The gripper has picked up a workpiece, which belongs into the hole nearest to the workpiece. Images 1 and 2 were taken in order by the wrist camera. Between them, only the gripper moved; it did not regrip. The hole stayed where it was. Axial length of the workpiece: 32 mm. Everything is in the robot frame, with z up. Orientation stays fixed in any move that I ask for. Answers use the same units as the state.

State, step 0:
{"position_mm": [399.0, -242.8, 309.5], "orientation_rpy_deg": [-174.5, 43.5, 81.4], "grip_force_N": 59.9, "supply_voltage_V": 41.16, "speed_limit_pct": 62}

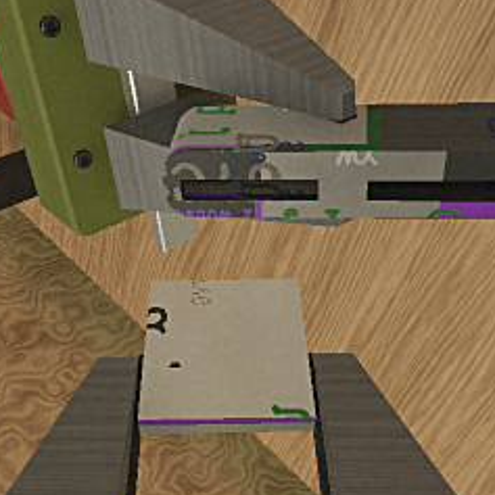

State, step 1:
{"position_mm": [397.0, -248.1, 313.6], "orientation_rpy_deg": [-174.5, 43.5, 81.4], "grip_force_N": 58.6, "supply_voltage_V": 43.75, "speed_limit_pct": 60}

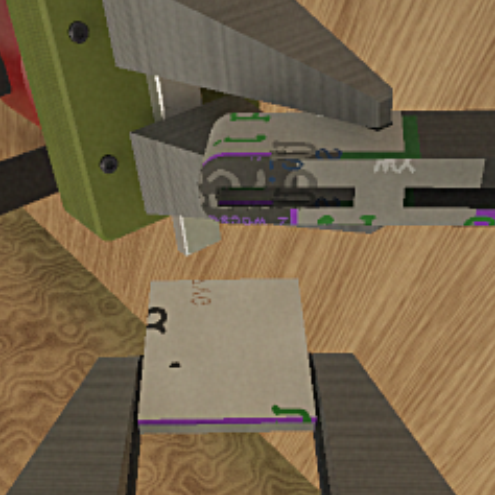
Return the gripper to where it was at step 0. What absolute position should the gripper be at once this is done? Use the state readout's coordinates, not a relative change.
[399.0, -242.8, 309.5]
